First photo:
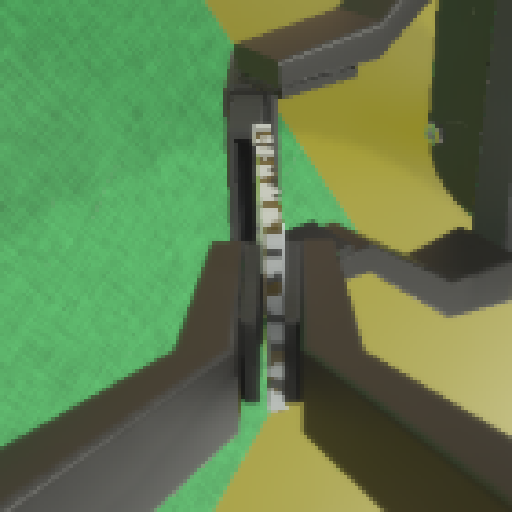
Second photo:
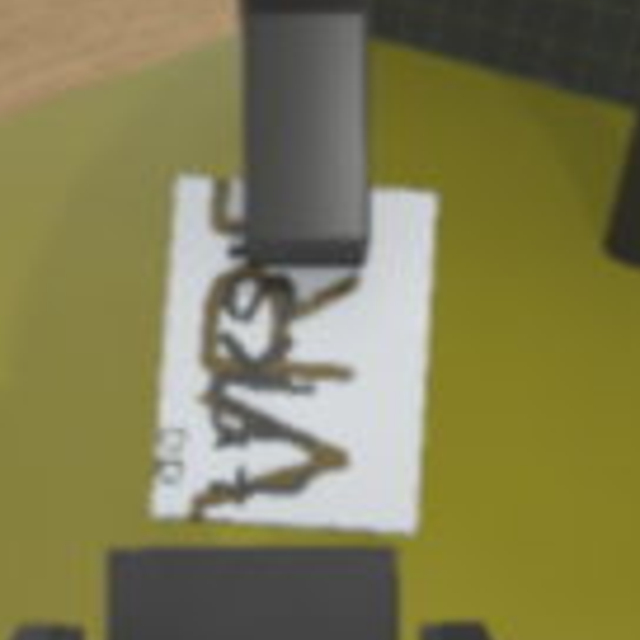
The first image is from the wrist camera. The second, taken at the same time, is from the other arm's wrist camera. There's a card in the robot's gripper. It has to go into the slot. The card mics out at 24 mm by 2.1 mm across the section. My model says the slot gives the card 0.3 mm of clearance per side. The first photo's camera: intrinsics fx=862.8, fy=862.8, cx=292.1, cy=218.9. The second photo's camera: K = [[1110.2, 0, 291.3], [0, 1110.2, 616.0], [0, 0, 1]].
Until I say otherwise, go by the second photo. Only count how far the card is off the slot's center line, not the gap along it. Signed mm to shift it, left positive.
2.8 mm
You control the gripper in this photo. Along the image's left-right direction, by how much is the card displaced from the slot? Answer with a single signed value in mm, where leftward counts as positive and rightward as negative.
-2.8 mm
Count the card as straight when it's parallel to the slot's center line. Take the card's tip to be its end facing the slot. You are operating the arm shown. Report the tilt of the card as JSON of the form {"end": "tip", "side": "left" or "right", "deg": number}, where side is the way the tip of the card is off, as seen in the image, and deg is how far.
{"end": "tip", "side": "left", "deg": 4}
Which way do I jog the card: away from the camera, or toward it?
away
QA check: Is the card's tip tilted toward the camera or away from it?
The tip is tilted 4° away from the camera.
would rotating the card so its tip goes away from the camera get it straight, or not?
no
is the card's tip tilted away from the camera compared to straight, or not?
yes
